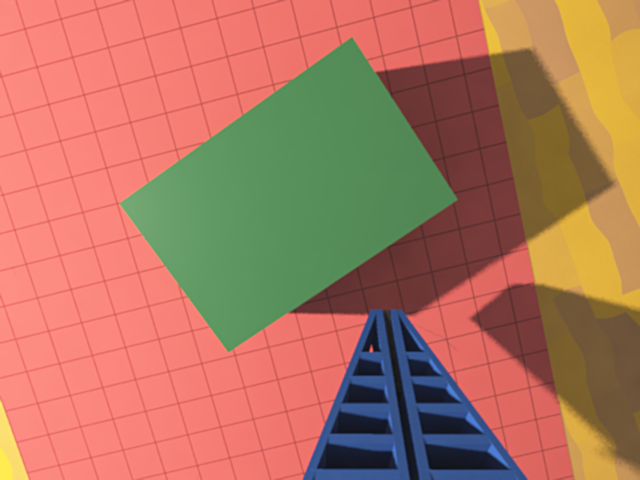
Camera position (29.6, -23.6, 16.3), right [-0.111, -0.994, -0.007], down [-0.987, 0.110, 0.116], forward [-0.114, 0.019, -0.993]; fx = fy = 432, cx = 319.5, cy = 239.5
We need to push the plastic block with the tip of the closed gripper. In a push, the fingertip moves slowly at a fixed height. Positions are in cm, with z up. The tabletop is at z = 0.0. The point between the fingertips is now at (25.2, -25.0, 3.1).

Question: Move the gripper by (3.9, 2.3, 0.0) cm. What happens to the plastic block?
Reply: It slides along with almost no turn.

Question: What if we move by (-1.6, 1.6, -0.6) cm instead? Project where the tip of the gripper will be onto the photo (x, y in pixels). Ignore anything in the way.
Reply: (337, 371)

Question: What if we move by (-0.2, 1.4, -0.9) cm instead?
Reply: (339, 327)

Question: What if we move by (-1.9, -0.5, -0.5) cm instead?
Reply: (401, 375)

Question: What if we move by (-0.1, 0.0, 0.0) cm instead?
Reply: (384, 328)
